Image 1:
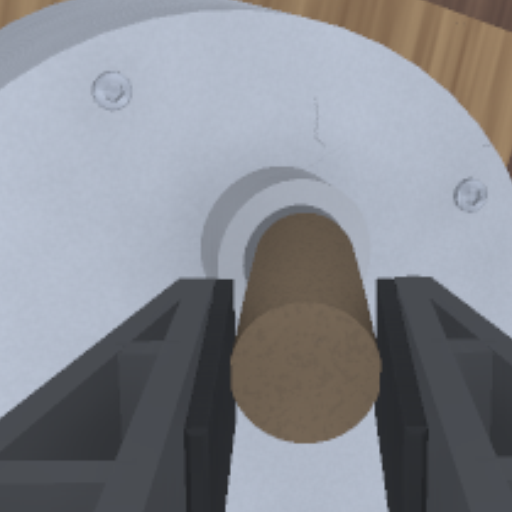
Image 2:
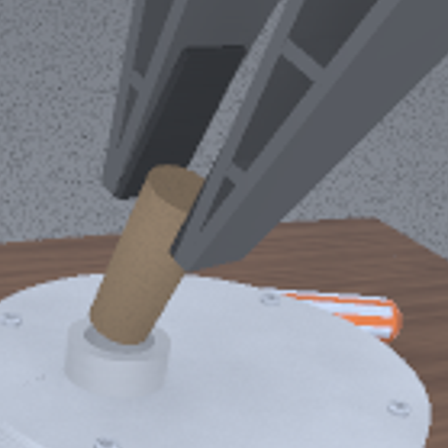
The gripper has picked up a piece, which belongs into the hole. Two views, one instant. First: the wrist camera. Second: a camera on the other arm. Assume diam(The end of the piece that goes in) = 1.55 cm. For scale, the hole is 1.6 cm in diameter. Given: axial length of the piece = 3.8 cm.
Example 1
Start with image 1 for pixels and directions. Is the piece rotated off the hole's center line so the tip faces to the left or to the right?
right
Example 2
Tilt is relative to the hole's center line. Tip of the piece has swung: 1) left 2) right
2
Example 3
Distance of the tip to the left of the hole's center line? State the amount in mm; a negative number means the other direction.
0
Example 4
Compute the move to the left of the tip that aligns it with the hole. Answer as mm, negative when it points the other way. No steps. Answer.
0
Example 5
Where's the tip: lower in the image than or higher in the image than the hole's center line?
higher
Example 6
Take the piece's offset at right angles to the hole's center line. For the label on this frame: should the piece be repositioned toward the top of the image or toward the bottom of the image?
Bottom
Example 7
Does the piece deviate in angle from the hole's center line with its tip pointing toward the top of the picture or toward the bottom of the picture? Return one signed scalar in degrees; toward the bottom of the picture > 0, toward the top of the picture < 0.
-1
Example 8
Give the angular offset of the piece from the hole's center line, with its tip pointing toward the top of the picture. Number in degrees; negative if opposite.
1
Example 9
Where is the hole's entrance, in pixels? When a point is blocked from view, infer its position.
[296, 258]
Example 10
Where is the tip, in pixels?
[305, 260]
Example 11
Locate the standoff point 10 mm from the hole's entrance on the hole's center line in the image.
[321, 279]
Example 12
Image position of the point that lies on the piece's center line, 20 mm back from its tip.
[305, 313]
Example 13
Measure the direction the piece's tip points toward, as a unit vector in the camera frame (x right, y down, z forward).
[-0.01, -0.23, 0.97]
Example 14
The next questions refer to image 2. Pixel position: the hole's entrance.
[119, 337]
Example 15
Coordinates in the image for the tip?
[119, 322]
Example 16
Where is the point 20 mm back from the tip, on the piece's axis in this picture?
[153, 254]
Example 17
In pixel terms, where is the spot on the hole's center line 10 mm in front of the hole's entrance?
[124, 296]
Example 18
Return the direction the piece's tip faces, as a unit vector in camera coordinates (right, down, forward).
[-0.39, 0.67, 0.63]
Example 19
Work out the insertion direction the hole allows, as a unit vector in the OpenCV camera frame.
[-0.13, 0.87, 0.48]
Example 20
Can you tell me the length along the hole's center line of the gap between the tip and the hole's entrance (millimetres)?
4 mm
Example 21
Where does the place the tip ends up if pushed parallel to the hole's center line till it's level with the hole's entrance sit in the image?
[117, 338]
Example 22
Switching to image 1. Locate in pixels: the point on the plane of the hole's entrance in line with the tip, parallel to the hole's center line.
[295, 253]
